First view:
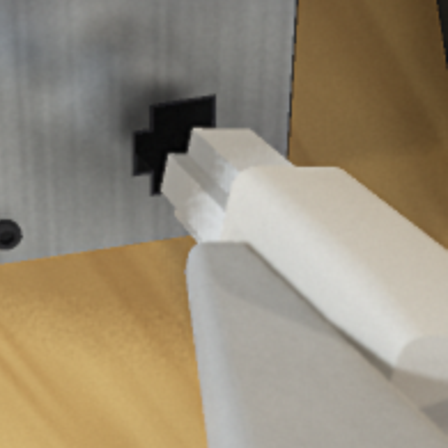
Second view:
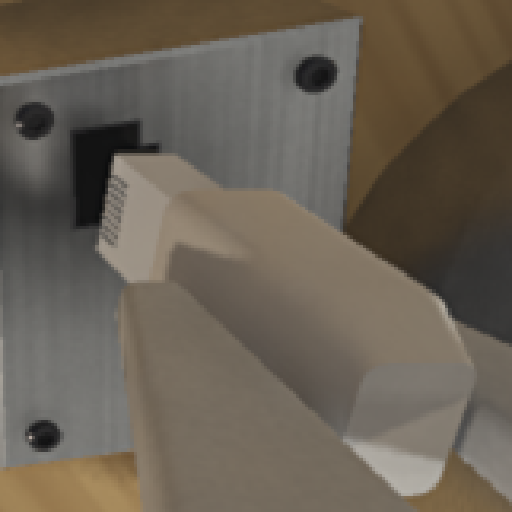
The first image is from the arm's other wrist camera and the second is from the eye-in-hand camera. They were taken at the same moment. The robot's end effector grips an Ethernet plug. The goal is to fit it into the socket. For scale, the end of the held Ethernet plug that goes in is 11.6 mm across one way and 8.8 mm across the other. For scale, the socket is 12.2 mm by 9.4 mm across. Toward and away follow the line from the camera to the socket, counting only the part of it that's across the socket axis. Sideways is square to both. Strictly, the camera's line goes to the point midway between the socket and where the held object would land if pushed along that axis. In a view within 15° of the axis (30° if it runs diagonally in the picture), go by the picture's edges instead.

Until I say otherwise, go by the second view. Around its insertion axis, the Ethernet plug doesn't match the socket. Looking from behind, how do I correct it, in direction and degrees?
Counter-clockwise by 10°
